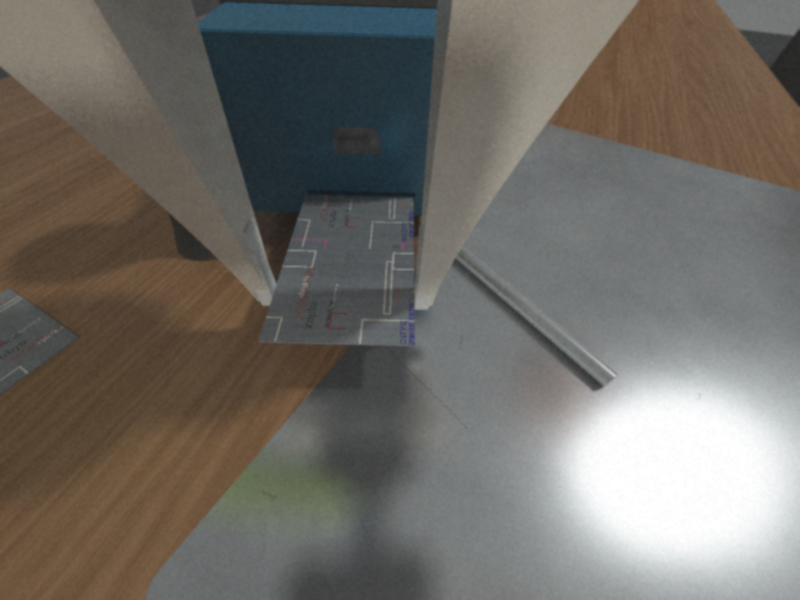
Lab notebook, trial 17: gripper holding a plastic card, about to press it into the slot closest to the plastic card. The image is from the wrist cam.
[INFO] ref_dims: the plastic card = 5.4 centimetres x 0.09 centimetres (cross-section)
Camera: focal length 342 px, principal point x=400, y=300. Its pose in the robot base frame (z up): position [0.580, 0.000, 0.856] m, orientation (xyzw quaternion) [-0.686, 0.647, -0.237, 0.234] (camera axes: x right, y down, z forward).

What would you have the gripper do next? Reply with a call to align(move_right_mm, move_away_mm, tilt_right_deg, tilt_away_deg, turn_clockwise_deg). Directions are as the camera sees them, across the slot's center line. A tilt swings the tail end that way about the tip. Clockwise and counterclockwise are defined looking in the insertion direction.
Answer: align(0.5, -0.1, 0, 0, 0)
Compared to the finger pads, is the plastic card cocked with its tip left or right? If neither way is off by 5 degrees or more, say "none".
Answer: none
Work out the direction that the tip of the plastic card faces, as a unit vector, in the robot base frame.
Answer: [1.00, 0.03, 0.00]
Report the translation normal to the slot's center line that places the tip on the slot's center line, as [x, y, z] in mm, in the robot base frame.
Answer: [0.0, -0.5, 0.0]
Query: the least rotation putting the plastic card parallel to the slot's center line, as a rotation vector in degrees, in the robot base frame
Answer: [0, 0, 0]
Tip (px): x=359, y=197
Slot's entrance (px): x=361, y=193
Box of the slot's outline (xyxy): [306, 189, 415, 197]
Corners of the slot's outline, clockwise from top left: x=306, y=189, x=415, y=193, x=415, y=197, x=307, y=194
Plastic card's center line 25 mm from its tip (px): x=354, y=229
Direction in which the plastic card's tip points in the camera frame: [0.02, -0.78, 0.63]
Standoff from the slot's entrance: 3.3 mm
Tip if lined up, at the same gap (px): x=360, y=197
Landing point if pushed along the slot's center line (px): x=360, y=193
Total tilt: 0 degrees
